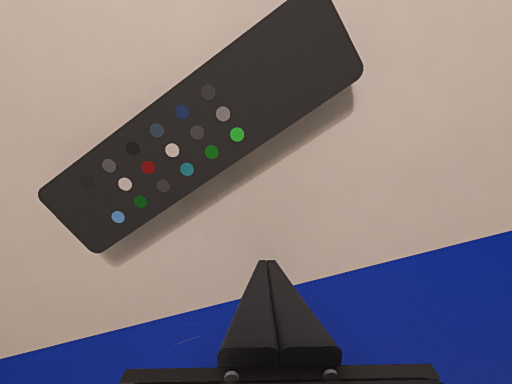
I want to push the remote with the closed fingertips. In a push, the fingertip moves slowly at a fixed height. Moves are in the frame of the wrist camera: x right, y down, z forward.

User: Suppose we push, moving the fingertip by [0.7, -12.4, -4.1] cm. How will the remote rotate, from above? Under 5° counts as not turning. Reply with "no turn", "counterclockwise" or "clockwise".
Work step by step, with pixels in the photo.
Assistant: The push goes from [266, 264] to [284, 37].
In the photo, it goes mostly up.
The center of mass is at [194, 134].
The push's line passes right of the center of mass.
Pushing up, right of the center of mass, turns it counterclockwise.
Answer: counterclockwise
